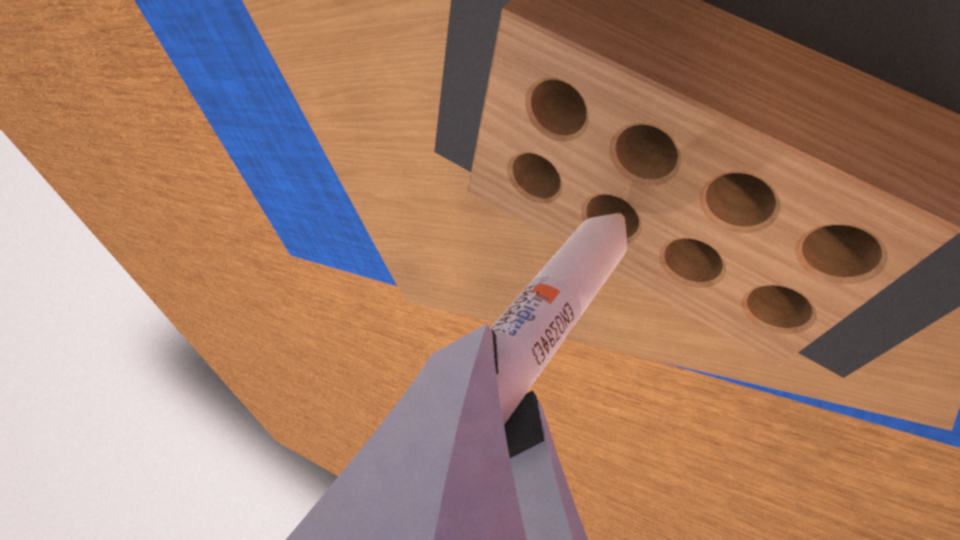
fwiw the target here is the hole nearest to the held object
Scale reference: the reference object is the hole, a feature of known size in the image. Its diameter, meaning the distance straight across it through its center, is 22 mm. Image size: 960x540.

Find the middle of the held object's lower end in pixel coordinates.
(618, 218)
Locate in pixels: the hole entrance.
(610, 219)
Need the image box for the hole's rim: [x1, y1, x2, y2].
[584, 196, 637, 241]
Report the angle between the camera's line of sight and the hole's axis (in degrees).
45
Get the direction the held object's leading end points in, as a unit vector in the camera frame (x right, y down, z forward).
[0.53, -0.52, 0.67]
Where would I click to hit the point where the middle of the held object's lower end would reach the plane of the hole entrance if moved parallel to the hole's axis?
(624, 209)
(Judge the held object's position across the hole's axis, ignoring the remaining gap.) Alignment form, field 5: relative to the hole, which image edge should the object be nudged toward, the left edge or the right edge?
Left edge
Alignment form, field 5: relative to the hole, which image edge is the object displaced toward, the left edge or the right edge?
Right edge
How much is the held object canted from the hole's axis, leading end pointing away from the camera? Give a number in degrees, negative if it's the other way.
10
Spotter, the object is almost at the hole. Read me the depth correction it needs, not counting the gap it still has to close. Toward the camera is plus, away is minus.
-8.4 mm
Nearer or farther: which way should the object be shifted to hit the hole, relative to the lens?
Farther
